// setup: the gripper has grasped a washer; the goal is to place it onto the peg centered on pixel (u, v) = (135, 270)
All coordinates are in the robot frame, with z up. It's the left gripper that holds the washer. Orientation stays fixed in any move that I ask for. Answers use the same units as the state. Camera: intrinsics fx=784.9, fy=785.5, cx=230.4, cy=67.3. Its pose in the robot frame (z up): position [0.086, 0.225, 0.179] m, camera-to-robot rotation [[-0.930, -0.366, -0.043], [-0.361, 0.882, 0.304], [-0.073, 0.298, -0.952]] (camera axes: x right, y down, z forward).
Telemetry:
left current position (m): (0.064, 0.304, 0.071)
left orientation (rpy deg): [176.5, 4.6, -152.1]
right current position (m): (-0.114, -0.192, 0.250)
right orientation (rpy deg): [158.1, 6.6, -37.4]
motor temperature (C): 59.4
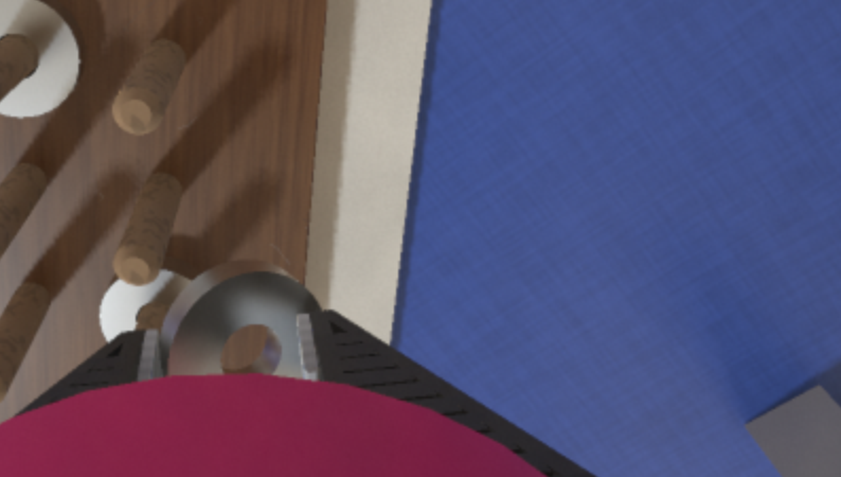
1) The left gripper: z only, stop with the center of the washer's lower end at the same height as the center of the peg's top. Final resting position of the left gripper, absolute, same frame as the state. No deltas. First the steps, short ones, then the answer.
Now at (0.064, 0.304, 0.071)
Move by (0.000, 0.000, -0.017)
x: 0.064 + 0.000 = 0.064
y: 0.304 + 0.000 = 0.304
z: 0.071 - 0.017 = 0.054
=> (0.064, 0.304, 0.054)
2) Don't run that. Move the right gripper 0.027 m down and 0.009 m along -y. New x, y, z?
(-0.114, -0.201, 0.223)
